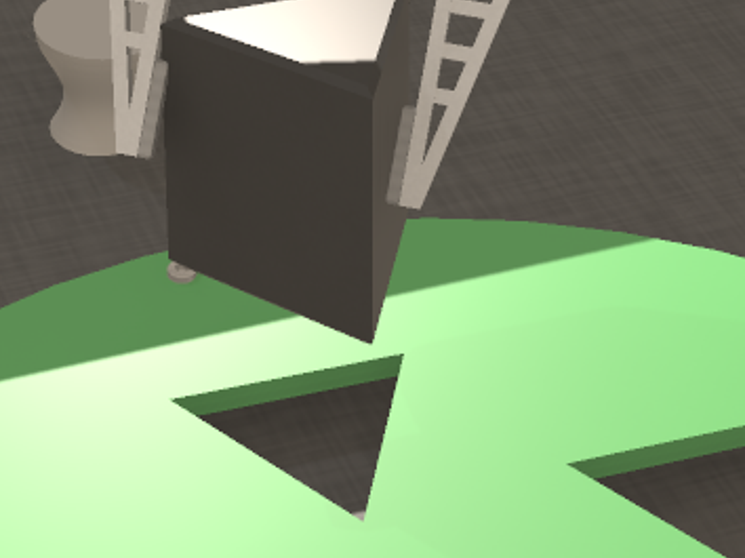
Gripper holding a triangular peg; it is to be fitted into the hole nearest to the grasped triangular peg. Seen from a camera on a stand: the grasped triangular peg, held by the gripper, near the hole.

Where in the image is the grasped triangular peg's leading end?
(316, 276)
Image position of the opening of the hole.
(312, 422)
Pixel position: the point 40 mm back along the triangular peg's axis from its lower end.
(314, 51)
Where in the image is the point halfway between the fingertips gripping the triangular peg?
(268, 180)
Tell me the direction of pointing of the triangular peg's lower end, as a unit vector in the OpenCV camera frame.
[0.00, 0.90, 0.44]
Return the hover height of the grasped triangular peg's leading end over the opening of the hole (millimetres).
32.1 mm
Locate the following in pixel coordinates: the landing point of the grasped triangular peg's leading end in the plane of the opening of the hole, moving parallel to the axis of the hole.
(306, 426)
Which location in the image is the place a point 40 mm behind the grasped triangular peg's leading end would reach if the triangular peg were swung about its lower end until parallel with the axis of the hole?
(330, 71)
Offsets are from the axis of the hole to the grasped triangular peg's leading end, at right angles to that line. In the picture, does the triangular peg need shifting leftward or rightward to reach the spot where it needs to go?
It needs shifting rightward.
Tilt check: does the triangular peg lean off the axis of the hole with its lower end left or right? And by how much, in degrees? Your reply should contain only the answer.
right, 4°
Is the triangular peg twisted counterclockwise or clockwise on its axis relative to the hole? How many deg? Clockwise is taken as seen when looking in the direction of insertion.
counterclockwise, 1°
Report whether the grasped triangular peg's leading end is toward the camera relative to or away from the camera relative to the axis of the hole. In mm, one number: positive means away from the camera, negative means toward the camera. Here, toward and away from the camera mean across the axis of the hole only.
-1.0
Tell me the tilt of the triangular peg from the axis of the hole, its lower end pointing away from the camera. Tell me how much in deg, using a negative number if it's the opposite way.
-8
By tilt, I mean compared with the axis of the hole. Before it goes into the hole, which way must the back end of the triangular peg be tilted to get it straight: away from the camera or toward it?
The back end must be tilted 8° toward the camera.
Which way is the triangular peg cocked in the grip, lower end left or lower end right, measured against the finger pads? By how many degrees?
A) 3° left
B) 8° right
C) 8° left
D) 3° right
B
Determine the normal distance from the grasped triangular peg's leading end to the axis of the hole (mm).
1.4 mm
